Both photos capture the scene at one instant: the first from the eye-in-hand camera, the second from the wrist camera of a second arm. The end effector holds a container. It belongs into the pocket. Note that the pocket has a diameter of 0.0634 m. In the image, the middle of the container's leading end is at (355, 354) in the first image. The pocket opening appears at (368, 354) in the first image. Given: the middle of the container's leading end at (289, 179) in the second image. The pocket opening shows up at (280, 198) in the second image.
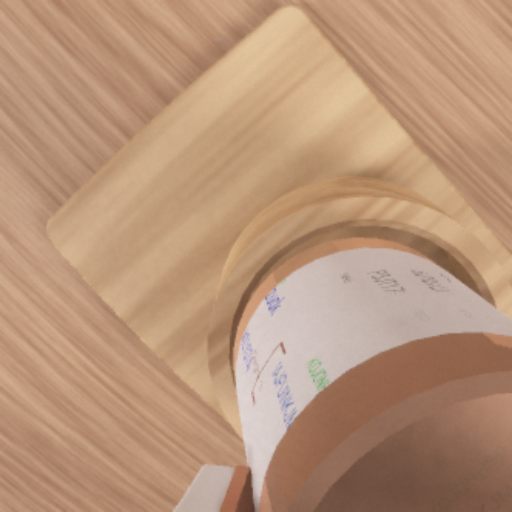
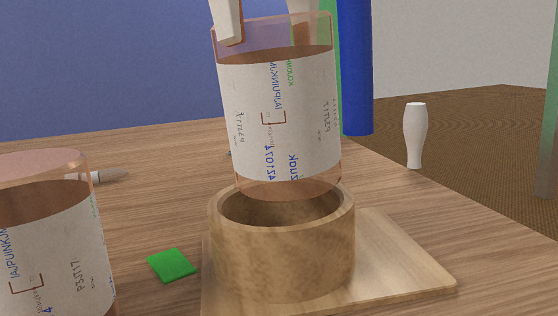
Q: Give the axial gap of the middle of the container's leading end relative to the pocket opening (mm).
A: 9.6
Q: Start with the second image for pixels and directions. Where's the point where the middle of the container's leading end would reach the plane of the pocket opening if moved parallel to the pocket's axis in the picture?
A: (290, 196)
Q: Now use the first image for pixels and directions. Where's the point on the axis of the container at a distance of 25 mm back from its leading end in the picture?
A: (382, 398)
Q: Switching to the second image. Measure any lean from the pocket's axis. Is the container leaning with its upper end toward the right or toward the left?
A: Its upper end is leaning toward the left.
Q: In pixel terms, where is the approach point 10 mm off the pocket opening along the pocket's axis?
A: (279, 180)
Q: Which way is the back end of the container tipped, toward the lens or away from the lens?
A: Toward the lens
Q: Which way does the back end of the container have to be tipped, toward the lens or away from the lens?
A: Away from the lens
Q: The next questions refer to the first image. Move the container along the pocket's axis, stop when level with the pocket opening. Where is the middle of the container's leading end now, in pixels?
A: (351, 340)
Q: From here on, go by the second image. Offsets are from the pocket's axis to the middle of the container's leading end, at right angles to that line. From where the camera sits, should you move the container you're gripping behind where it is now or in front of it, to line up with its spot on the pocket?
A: In front
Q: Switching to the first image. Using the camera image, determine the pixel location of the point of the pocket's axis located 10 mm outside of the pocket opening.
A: (374, 370)
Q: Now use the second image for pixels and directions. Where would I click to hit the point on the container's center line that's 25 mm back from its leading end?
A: (284, 135)
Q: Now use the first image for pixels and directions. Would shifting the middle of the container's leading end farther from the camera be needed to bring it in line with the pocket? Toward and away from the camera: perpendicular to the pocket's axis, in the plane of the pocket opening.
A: Yes
